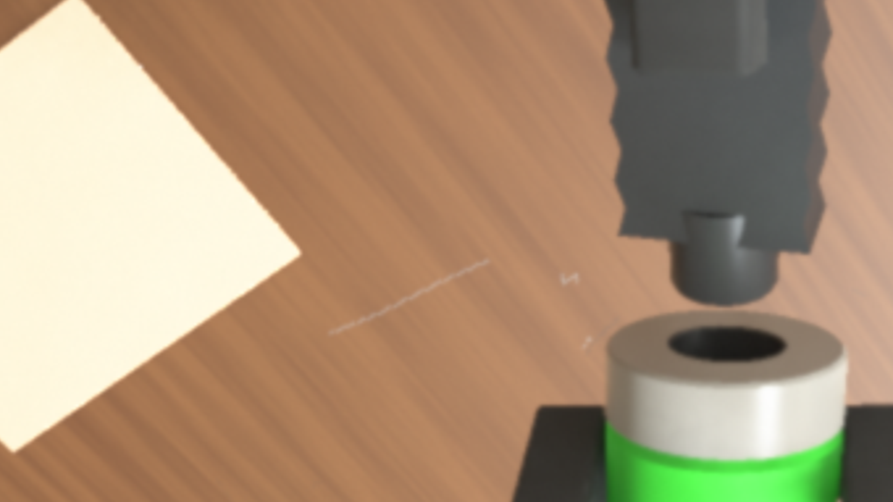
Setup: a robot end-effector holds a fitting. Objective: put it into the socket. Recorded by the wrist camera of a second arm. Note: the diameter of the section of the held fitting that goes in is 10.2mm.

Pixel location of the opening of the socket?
(726, 343)
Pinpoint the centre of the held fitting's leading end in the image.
(724, 279)
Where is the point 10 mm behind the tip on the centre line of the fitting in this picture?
(723, 183)
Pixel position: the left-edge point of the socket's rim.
(669, 341)
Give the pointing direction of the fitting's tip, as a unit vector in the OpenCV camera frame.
[0.01, 0.81, 0.59]
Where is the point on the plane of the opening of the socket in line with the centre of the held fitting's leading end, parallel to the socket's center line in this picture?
(722, 349)
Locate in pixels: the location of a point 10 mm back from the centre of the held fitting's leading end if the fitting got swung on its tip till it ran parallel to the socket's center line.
(727, 173)
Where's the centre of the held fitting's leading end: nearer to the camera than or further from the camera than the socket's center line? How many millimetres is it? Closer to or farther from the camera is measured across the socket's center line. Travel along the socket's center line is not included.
1.7 mm nearer
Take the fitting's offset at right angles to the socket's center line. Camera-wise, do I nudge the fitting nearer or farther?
farther
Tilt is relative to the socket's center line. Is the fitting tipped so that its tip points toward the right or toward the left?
Its tip points toward the right.
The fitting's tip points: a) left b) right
b
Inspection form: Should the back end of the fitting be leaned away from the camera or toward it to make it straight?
The back end should be leaned 15° away from the camera.
